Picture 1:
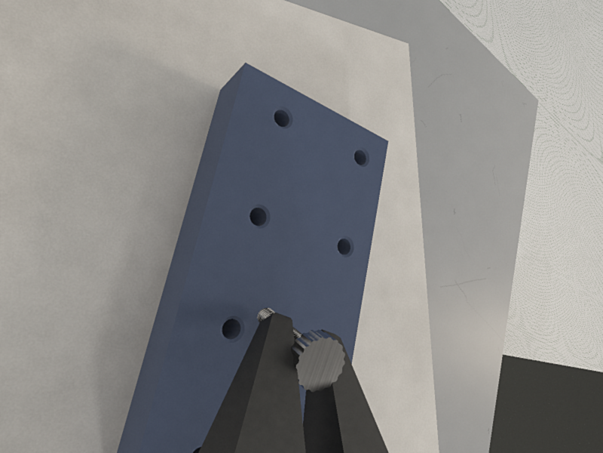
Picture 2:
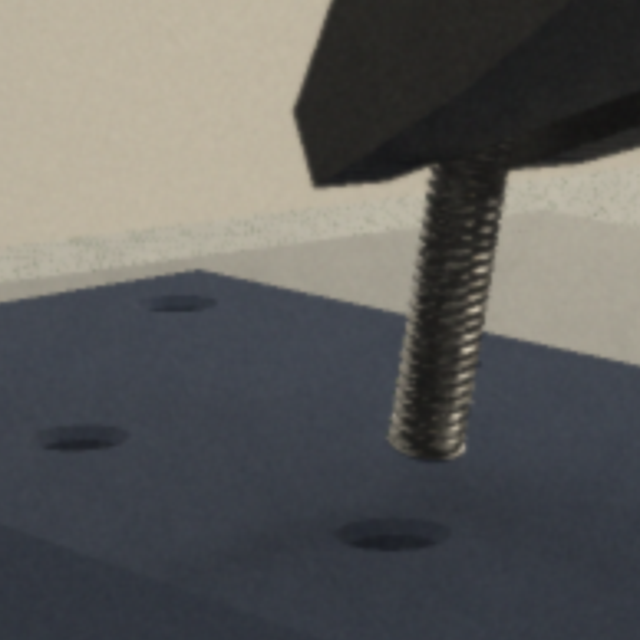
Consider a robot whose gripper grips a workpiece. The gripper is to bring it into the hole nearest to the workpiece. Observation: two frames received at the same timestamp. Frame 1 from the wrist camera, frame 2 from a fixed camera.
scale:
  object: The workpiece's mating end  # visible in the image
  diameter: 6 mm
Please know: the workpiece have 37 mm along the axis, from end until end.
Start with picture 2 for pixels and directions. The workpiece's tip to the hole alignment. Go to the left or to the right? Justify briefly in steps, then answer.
Tip at (425, 446), hole at (392, 533)
Gap along the axis ≈ 3.7 mm
Pushed straight in, it lands at (425, 494)
Its miss has a component of 33.7 px to the right
Scale that way ≈ 13.66 px/mm
Offset = 33.7 / 13.66 = 2.5 mm
Final answer: left

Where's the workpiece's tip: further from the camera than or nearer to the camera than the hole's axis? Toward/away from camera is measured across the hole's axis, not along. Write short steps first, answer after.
Picture 2: tip at (425, 446), hole at (392, 533)
Picture 1: tip at (265, 315), hole at (232, 329)
Let g be the gap along the axis, d the offset away from picture 2's camera, and s the offset to the right in picture 2
s ≈ 2.5 mm
In picture 2 it looks 6.3 mm out along the axis: 0.96 g + 0.27 d = 6.3
In picture 1 it looks -7.1 mm across the axis (down is positive): -0.81 d + 0.58 s = -7.1
Solving: g = 3.6 mm, d = 10.6 mm
Final answer: further

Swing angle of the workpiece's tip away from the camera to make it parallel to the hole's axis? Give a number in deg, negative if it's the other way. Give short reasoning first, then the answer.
If it were straight, the workpiece would be seen about 76° from end-on
It's seen about 65° from end-on
Its tail end leans 76 - 65 = 11° nearer to the camera, so its tip points further from the camera
Final answer: -11

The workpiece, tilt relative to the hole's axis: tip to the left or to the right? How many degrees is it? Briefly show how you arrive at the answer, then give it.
Tip at (425, 446)
20 mm back along its center line: (464, 197)
If it were straight, that would be at (420, 182)
The difference has a component of 43.0 px to the right
At about 13.49 px/mm, that's 43.0 / 13.49 = 3.2 mm
Its tail end leans asin(3.2 / 20) = 9° that way, so its tip points to the left
Final answer: 9 degrees left

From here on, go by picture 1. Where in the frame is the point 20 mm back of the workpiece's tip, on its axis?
(291, 338)

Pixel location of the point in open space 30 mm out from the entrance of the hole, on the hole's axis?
(276, 342)

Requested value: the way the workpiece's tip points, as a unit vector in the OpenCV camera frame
[-0.46, -0.14, 0.88]

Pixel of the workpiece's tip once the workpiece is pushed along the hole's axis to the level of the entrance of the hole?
(260, 314)
